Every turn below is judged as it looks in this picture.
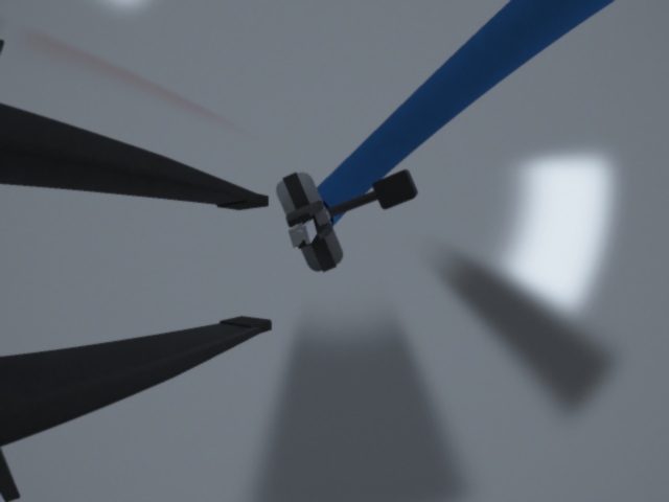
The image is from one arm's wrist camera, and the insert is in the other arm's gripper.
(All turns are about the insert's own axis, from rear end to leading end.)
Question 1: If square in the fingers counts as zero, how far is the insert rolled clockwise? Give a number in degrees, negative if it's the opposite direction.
+8
